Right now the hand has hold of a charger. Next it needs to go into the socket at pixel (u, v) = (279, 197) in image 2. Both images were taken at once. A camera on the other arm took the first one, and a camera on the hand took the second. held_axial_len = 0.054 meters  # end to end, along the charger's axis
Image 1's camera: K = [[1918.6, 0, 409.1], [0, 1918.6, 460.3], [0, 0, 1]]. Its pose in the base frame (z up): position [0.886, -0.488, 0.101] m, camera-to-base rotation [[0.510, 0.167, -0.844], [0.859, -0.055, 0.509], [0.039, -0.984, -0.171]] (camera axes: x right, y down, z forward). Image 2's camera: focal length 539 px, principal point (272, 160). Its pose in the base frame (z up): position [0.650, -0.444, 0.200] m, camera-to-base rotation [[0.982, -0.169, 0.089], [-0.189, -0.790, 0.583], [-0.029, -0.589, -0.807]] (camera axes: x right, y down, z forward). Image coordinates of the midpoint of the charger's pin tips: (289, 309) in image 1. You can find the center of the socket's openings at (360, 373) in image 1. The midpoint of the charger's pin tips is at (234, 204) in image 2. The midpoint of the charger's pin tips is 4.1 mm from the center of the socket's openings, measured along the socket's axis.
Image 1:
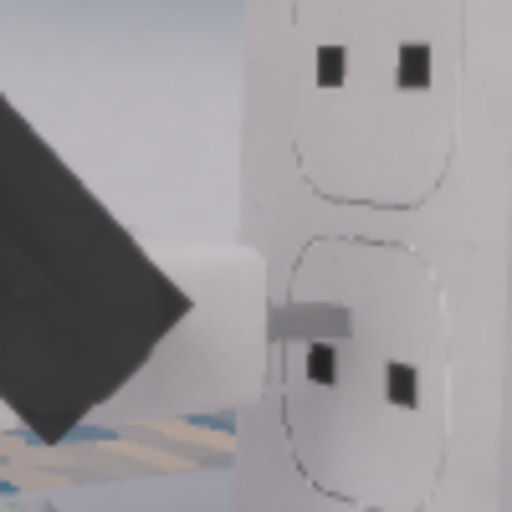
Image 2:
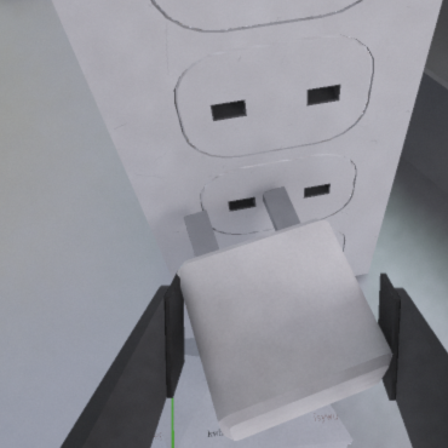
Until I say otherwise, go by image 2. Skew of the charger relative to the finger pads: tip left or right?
left
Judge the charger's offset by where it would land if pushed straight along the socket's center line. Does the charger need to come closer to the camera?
No.
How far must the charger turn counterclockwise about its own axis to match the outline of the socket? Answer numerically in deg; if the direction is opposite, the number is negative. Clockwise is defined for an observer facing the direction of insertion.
1.3
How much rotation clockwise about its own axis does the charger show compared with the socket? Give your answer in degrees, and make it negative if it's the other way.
1.3
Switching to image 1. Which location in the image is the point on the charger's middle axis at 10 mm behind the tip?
(229, 312)
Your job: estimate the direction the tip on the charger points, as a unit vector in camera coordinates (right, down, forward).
[0.77, -0.09, 0.63]
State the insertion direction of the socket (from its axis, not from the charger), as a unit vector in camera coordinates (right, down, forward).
[0.86, -0.05, 0.51]
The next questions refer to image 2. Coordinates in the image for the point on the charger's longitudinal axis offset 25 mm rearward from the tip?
(265, 285)
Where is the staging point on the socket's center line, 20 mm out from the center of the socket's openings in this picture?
(294, 259)
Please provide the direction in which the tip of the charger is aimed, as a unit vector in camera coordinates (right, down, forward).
[-0.34, -0.76, 0.56]
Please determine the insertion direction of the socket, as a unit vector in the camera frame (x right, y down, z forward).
[-0.19, -0.79, 0.58]
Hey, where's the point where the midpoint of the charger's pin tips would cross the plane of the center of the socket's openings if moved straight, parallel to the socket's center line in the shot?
(232, 191)
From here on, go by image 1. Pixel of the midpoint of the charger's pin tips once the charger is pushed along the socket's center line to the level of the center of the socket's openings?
(315, 309)
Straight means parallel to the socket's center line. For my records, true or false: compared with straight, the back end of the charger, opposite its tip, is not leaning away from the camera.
True
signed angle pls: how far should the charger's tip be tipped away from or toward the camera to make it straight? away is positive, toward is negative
-8.9°
